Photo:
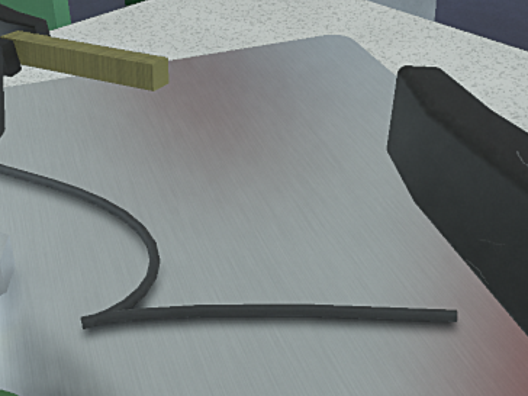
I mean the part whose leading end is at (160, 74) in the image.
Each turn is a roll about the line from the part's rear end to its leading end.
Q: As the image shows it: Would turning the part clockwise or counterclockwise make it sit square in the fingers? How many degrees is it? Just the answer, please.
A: counterclockwise, 14 degrees
